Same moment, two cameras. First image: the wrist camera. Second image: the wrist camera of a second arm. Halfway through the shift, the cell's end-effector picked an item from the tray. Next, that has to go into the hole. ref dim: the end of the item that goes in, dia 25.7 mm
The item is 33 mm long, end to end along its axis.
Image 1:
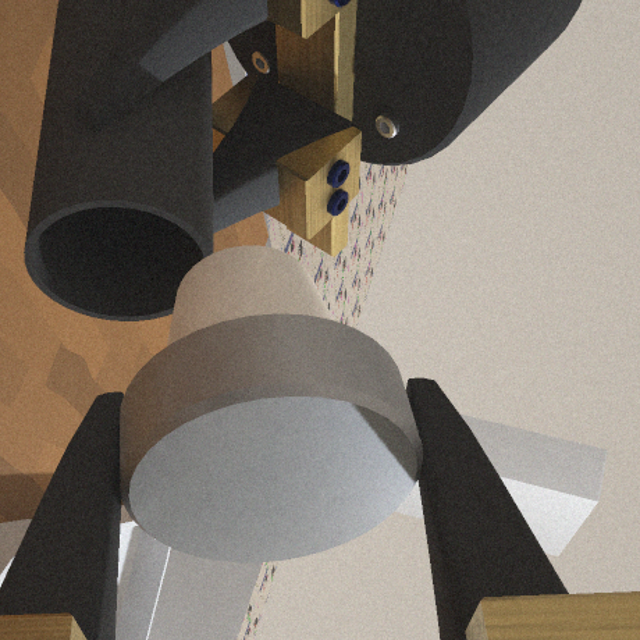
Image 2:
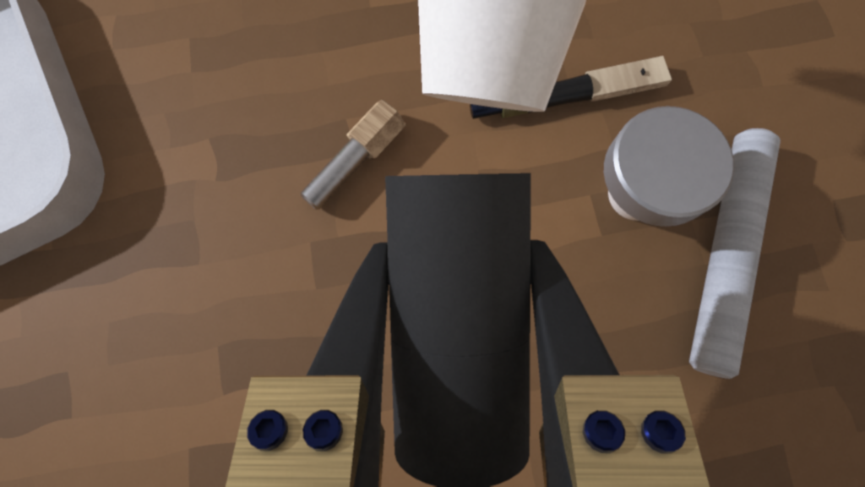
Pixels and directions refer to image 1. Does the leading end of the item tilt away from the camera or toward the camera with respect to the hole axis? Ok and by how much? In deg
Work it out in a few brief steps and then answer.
Leading end at [245, 299]
30 mm back along its center line: [270, 469]
If it were straight, that would be at [251, 491]
The difference has a component of 18.7 px toward the camera
At about 3.49 px/mm, that's 18.7 / 3.49 = 5.4 mm
Its rear end leans asin(5.4 / 30) = 10° that way, so its leading end points away from the camera
So: Away, 10 deg
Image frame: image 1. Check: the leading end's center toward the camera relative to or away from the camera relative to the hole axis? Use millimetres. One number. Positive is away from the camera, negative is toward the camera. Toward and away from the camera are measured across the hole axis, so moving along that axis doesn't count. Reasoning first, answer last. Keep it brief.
Image 1: leading end at [245, 299], hole at [120, 266]
Image 2: leading end at [483, 102], hole at [457, 174]
Let g be the gap along the axis, d the offset away from image 1's camera, and s the offset to the right in image 1
s ≈ 18.7 mm
In image 1 it looks 3.2 mm out along the axis: 0.78 g + 0.63 d - 0.06 s = 3.2
In image 2 it looks 4.3 mm across the axis (right is positive): -0.99 d - 0.16 s = 4.3
Solving: g = 11.5 mm, d = -7.4 mm
So: -7.4
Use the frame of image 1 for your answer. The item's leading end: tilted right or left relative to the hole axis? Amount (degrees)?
Left, 4 deg
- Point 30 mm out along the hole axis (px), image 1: [109, 436]
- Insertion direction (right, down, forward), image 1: [-0.02, -0.86, 0.50]
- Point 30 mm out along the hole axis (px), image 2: [455, 19]
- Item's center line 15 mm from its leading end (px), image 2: [498, 3]
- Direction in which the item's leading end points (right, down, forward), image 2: [-0.14, 0.96, 0.23]
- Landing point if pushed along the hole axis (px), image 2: [483, 173]
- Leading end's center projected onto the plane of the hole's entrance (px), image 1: [243, 238]
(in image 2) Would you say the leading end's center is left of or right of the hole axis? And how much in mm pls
Right, 4.7 mm
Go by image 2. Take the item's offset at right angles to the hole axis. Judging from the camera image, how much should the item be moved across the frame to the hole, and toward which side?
4.7 mm toward the left
